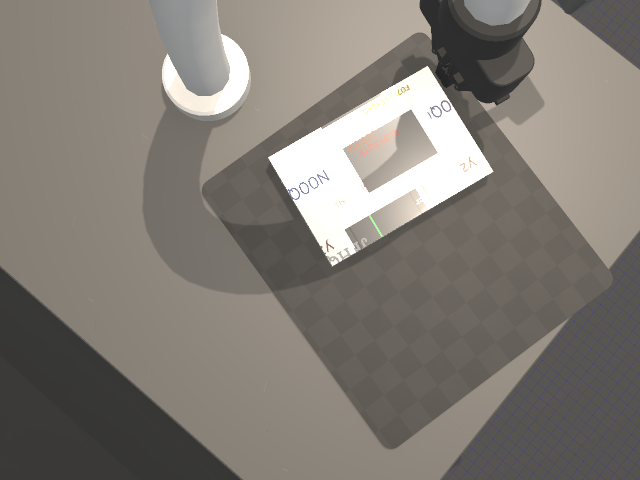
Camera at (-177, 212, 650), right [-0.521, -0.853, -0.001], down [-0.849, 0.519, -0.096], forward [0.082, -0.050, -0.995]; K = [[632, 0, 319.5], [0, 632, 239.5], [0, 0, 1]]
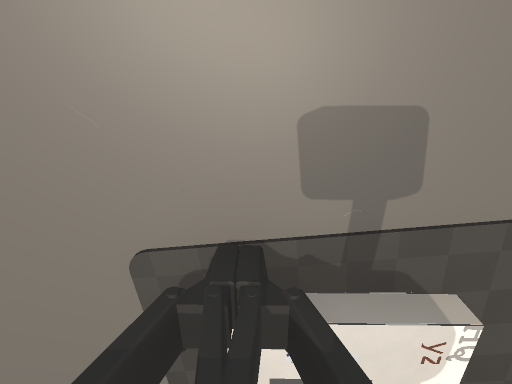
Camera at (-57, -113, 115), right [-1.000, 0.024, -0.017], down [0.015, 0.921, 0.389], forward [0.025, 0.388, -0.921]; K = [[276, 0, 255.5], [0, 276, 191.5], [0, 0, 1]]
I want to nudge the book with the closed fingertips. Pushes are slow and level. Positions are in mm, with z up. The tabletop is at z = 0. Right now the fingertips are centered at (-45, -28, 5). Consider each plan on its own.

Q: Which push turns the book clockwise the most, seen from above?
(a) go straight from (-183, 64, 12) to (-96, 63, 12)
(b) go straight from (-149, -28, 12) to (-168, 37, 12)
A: (b)

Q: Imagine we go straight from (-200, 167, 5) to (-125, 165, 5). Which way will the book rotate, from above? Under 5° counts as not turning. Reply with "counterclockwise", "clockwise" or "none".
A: clockwise

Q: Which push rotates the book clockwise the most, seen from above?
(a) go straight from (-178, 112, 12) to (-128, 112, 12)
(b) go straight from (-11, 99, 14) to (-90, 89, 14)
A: (a)

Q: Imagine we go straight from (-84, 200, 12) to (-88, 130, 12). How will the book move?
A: It slides along with almost no turn.

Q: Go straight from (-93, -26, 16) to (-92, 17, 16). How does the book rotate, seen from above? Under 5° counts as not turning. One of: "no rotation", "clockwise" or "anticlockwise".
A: no rotation

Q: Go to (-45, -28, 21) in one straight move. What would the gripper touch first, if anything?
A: Nothing

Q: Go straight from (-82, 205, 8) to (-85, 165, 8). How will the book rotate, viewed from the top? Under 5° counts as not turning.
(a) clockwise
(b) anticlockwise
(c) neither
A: c

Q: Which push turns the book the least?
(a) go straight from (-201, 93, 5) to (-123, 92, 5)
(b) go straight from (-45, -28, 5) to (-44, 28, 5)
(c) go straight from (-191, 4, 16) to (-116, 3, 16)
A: (a)

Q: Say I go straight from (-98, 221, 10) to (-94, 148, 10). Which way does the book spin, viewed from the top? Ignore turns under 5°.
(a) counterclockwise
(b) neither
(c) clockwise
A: b

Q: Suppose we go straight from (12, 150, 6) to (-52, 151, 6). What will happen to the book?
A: It slides, and turns counterclockwise by about 15° (seen from above).
